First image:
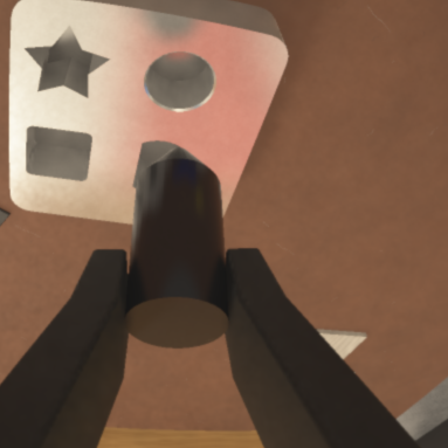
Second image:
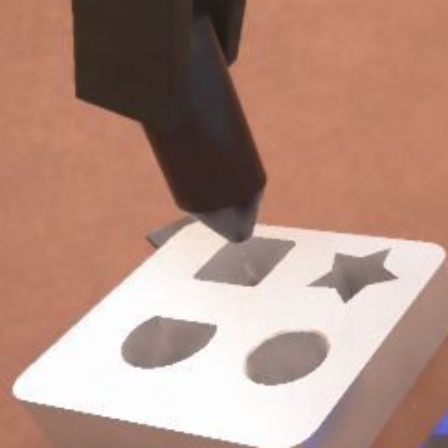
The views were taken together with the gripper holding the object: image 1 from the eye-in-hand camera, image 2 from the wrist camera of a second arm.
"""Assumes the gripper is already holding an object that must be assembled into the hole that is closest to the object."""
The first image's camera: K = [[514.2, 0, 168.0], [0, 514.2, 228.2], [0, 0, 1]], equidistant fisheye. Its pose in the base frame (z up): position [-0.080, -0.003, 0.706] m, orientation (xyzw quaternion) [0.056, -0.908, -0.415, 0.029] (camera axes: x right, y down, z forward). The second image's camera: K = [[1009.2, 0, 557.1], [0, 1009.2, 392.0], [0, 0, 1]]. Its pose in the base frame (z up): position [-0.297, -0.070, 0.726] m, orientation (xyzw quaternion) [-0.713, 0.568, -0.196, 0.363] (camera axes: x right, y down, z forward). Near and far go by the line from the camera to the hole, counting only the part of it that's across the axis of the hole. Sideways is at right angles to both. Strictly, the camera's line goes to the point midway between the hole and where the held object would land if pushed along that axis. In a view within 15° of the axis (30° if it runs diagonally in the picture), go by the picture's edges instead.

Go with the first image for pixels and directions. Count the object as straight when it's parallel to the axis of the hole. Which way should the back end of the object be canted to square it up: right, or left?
It should be canted right.
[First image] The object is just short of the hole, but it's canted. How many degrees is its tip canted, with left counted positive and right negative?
-2°
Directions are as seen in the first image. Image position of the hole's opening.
(180, 82)
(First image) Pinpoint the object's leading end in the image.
(178, 155)
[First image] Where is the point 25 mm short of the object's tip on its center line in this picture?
(178, 214)
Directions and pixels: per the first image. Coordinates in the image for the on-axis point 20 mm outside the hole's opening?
(181, 113)
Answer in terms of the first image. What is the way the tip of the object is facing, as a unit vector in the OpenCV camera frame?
[0.02, -0.77, 0.64]
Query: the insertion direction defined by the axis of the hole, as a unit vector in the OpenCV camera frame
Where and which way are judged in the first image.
[-0.01, -0.76, 0.65]
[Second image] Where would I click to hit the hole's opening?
(286, 355)
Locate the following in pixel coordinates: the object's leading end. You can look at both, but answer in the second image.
(240, 236)
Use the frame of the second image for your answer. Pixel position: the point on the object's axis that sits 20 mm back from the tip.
(215, 172)
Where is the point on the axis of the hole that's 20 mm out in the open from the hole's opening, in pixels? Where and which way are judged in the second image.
(265, 303)
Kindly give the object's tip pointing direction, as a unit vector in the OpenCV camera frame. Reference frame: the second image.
[0.14, 0.76, 0.64]
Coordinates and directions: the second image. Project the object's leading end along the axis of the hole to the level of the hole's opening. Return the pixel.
(287, 352)
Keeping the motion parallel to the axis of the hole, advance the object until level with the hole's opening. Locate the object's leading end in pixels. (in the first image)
(176, 82)
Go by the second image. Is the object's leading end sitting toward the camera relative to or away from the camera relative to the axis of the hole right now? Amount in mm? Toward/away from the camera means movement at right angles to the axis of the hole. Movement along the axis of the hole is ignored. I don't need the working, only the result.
1.1 mm away
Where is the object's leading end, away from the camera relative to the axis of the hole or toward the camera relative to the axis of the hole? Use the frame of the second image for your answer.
Away
